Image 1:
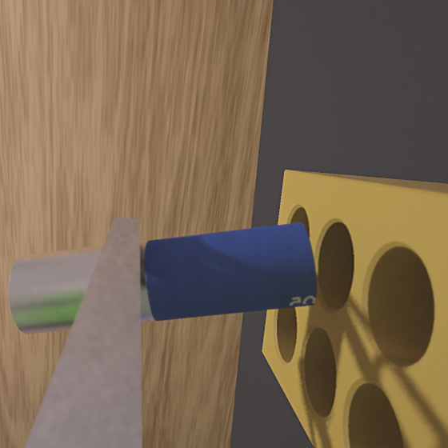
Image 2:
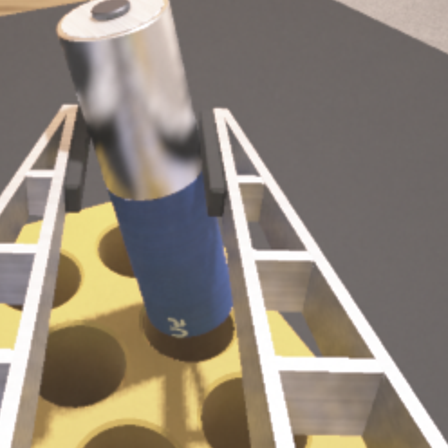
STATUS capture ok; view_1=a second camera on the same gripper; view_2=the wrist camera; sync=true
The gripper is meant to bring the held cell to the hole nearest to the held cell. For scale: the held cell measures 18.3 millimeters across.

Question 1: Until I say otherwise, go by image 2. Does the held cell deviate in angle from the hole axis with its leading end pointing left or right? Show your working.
Leading end at [190, 302]
50 mm back along its center line: [134, 94]
If it were straight, that would be at [209, 90]
The difference has a component of 75.3 px left
At about 5.98 px/mm, that's 75.3 / 5.98 = 12.6 mm
Its tail end leans asin(12.6 / 50) = 15° that way, so its leading end points right
So: Right
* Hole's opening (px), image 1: [331, 265]
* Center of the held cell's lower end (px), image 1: [307, 263]
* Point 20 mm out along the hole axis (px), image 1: [242, 258]
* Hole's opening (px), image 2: [188, 321]
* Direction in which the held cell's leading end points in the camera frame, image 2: [0.23, 0.83, 0.50]
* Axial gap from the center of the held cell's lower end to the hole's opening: 5.5 mm
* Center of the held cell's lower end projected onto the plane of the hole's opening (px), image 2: [188, 321]
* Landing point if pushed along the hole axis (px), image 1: [331, 265]
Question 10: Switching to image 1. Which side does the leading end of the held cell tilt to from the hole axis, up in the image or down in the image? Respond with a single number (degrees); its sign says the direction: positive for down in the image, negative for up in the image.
-11
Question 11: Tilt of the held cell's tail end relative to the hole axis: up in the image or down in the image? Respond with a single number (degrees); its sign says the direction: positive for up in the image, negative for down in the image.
-11
